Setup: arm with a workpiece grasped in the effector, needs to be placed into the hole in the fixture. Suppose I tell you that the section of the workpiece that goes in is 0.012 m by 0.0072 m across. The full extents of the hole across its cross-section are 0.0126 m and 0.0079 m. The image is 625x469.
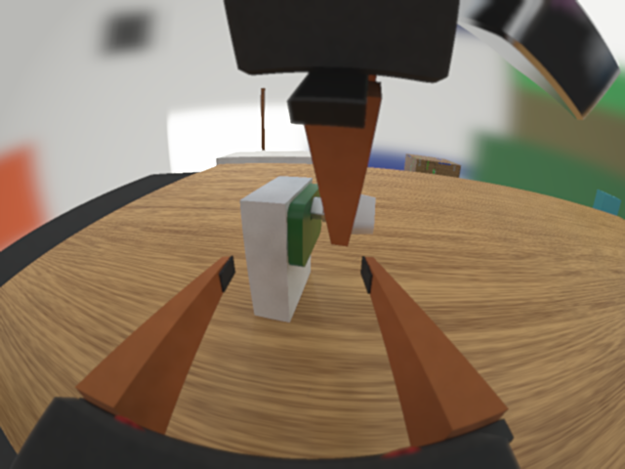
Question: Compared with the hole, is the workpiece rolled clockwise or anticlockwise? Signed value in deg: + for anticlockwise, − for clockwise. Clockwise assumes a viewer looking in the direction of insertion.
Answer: 29
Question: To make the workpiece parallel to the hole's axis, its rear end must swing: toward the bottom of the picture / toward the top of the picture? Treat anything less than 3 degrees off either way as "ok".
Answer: ok
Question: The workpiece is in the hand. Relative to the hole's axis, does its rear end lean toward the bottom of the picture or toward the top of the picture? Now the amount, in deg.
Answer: 0 degrees
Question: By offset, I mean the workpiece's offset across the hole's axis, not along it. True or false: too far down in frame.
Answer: False
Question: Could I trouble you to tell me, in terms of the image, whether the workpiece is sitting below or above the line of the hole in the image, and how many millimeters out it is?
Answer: Above, 1.4 mm
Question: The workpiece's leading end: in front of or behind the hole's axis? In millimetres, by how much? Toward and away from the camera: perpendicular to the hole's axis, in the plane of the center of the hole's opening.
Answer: Can't tell exactly from this view: probably between 11.0 mm in front and 2.0 mm behind. A closer look or another angle would help.
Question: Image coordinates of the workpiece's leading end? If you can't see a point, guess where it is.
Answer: [312, 209]
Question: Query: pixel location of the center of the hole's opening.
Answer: [312, 211]
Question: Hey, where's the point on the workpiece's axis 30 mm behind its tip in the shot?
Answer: [368, 214]
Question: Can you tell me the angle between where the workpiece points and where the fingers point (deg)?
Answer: 89 degrees
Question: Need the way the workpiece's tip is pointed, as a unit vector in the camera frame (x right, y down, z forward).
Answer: [-0.98, -0.11, 0.18]
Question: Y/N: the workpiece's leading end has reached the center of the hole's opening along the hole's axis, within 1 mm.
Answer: Yes
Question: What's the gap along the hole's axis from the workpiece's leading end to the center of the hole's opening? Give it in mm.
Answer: 0.6 mm
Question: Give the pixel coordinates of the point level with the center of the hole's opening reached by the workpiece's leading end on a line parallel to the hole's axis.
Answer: [311, 209]
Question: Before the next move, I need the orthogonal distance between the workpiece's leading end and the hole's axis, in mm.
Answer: 3.6 mm
